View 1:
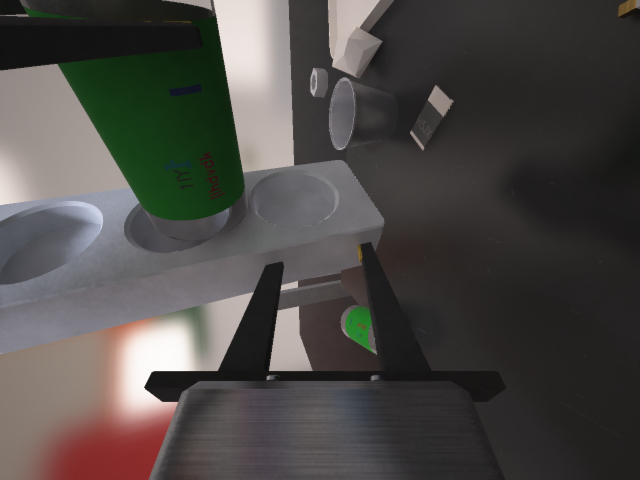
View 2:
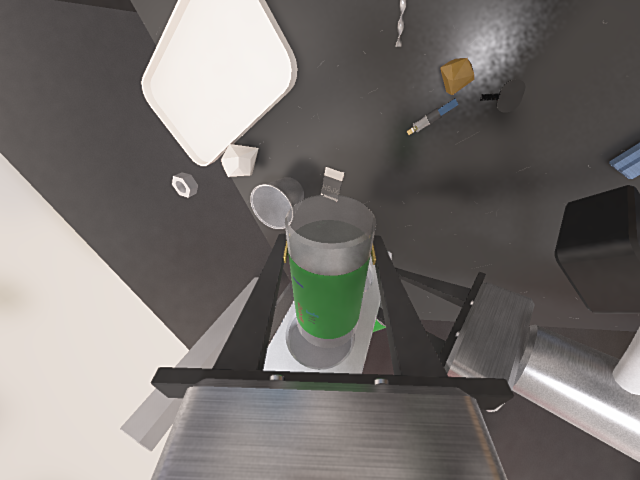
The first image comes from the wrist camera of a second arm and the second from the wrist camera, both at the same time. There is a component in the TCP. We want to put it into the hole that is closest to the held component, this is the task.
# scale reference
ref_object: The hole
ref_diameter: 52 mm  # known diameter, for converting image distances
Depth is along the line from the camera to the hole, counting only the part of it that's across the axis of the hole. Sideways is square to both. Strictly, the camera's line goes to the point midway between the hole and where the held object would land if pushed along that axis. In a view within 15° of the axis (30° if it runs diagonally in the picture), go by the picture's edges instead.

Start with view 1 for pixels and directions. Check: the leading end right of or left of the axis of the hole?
Right

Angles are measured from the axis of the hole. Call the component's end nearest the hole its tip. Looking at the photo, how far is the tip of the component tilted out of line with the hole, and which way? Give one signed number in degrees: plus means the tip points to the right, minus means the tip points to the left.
-3°

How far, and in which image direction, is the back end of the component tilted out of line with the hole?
3° to the right
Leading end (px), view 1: (202, 210)
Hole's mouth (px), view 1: (180, 214)
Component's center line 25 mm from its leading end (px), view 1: (189, 171)
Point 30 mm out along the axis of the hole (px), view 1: (155, 167)
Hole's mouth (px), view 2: (320, 332)
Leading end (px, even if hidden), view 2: (327, 319)
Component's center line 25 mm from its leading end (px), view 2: (327, 301)
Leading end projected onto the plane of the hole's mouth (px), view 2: (327, 320)
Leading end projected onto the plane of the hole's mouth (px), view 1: (203, 211)

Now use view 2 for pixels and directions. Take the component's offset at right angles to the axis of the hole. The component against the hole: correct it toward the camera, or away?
toward the camera

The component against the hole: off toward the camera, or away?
away
